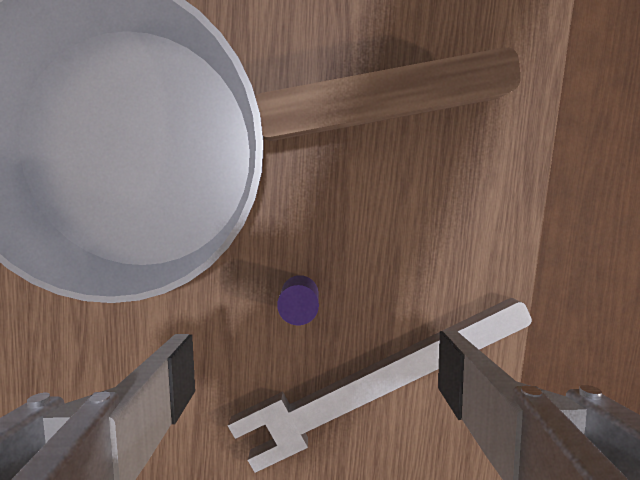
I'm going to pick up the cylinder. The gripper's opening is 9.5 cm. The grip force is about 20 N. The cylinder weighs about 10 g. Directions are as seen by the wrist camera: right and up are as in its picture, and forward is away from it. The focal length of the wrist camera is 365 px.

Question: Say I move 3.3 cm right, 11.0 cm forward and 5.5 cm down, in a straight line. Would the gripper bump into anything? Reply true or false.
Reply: true

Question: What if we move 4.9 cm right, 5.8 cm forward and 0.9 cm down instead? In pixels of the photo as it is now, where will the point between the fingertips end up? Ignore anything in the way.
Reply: (407, 342)

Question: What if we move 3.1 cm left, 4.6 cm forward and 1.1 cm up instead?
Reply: (256, 310)
